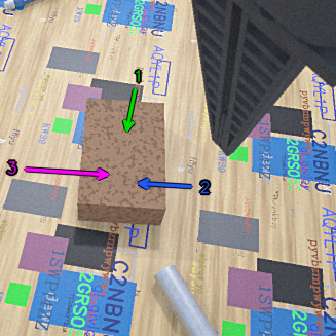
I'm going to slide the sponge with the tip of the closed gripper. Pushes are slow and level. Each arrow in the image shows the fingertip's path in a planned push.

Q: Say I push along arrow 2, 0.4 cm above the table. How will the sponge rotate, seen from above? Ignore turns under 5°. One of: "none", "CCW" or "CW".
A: CW
